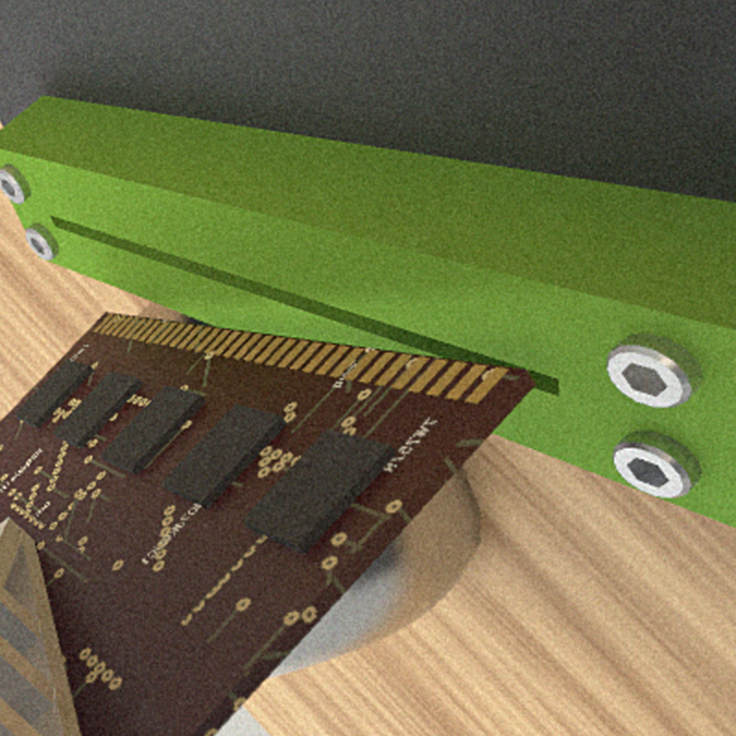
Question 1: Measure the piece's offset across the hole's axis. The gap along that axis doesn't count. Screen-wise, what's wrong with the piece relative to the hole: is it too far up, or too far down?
It's too far down on the screen.
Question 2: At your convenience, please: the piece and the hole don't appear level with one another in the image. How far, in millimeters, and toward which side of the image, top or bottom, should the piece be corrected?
Toward the top, 5.3 mm
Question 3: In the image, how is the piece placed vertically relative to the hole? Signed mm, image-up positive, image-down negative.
-5.3 mm
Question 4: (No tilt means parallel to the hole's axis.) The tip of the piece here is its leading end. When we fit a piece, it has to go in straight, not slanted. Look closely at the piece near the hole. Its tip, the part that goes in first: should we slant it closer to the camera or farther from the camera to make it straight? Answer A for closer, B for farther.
B
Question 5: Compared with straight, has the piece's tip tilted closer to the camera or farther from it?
Closer to the camera.
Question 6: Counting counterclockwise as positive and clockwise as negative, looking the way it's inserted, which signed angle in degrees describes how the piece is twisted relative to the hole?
18.5°
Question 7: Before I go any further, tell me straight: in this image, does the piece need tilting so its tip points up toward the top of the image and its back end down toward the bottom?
No
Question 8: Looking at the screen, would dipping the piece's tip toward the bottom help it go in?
Yes
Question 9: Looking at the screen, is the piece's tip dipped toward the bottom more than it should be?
No
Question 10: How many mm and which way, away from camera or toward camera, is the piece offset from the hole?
2.4 mm toward the camera.
